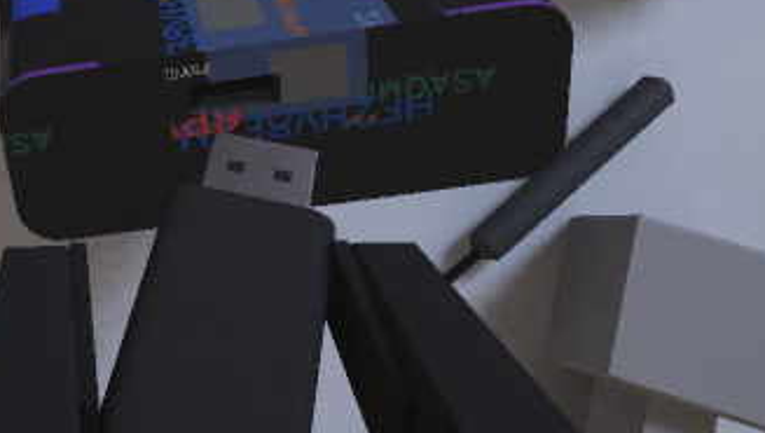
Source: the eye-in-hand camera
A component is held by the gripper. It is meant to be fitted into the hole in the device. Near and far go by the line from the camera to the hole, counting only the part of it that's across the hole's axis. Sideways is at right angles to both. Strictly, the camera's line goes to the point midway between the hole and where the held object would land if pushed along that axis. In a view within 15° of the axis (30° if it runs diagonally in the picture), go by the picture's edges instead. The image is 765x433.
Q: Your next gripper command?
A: Swing the component's rear end 20.2° right, pivoting on its tip. Turn it 8.6° counterclockwise, as seen from its rear end. Shift the component 1 mm left and 3 mm farther from the camera. Then push it straight in.
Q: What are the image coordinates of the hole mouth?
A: (235, 94)
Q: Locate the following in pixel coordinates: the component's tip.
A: (264, 154)
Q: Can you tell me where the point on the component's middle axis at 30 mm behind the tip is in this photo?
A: (220, 355)
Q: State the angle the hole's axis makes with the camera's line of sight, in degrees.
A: 34.8°
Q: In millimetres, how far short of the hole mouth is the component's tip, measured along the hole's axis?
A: 18 mm
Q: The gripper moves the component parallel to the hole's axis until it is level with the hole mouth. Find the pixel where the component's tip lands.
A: (236, 75)
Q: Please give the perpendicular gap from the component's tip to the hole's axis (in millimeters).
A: 3 mm
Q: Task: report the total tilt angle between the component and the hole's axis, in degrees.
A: 20.2°
